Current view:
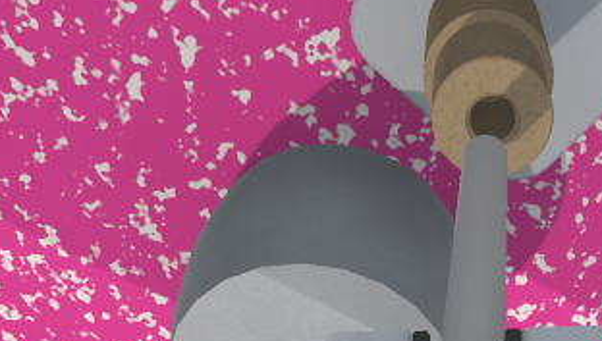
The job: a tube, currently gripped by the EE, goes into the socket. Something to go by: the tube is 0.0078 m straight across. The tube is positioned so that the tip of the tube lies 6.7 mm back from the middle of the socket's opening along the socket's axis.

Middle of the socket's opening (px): [492, 120]
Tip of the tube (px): [485, 156]
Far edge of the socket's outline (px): [494, 142]
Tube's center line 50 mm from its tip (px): [475, 314]
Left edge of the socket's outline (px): [469, 122]
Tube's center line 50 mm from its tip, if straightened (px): [497, 314]
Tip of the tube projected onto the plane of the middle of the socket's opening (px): [484, 141]
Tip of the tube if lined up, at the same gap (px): [494, 135]

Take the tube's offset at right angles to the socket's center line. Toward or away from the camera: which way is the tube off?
Away from the camera

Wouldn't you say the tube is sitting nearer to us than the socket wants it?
No

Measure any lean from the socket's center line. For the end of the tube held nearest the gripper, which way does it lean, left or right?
left
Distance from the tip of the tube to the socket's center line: 4.1 mm
